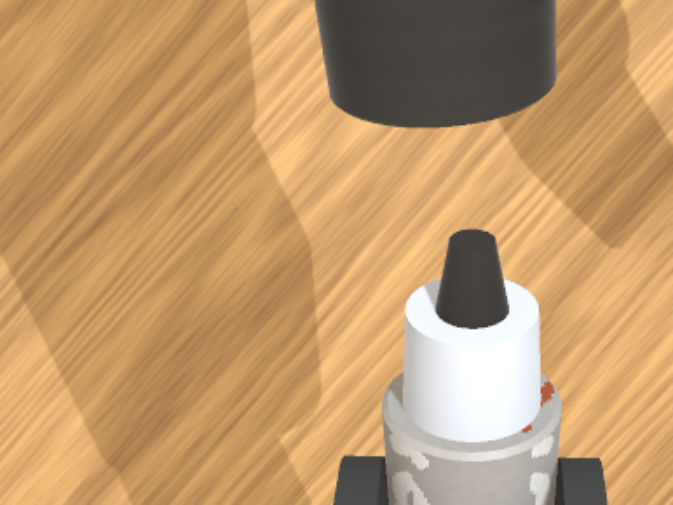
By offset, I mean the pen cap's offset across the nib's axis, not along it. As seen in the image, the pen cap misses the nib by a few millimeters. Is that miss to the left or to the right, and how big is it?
To the left, 2.2 mm
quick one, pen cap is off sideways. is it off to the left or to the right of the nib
to the left
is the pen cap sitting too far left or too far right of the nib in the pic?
too far left
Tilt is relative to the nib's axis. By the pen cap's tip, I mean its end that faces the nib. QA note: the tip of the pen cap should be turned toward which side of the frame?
Left
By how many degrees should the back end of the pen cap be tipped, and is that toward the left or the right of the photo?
4°, toward the right.
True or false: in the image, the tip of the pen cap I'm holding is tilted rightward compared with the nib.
True
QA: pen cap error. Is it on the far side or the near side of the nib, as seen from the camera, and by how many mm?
Near side, 5.8 mm
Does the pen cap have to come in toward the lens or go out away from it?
out
